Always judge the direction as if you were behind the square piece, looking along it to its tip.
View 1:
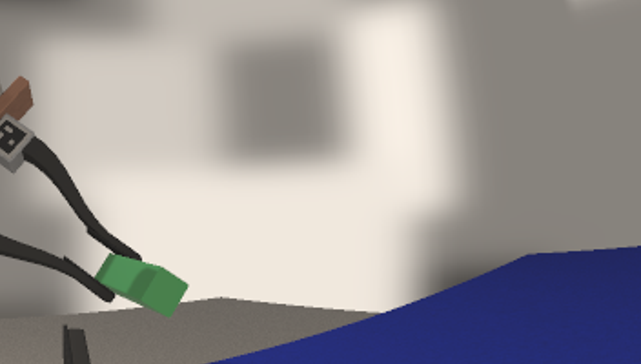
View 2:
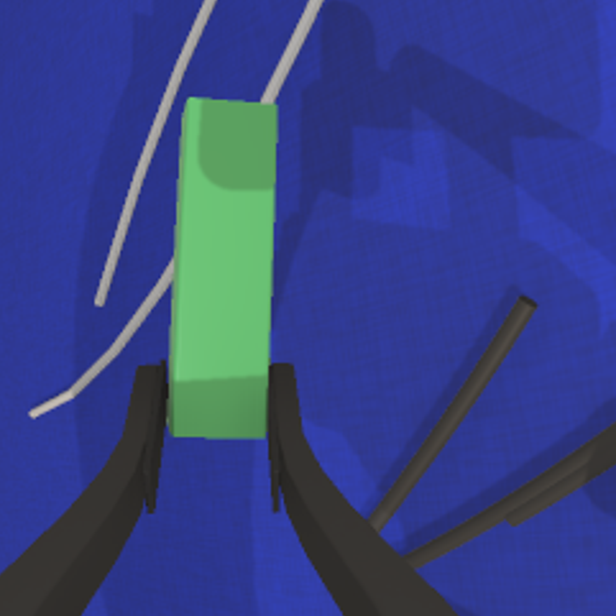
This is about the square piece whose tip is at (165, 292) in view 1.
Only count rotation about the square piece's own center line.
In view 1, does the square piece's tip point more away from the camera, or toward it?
Toward
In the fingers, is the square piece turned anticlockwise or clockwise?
Clockwise
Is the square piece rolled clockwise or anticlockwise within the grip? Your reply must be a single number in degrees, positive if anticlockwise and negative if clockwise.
-8
